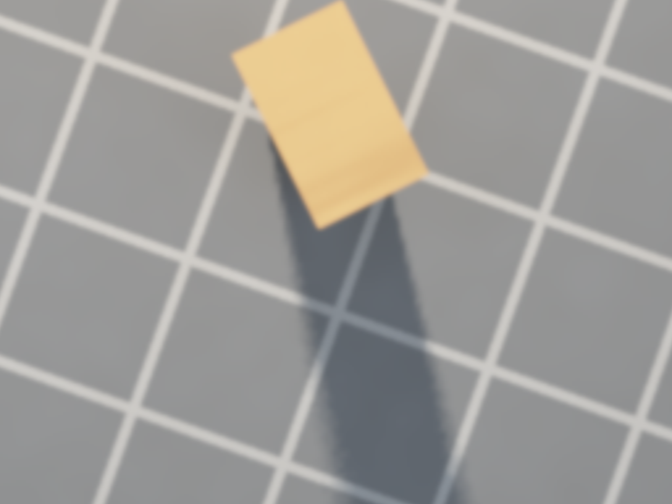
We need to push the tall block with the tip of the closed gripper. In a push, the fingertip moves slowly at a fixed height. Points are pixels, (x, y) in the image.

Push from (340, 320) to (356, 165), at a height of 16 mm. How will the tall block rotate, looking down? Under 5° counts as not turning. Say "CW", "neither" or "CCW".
CCW

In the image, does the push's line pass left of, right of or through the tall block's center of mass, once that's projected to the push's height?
Right of it

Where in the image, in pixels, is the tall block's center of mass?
(326, 125)

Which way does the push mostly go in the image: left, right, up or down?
up
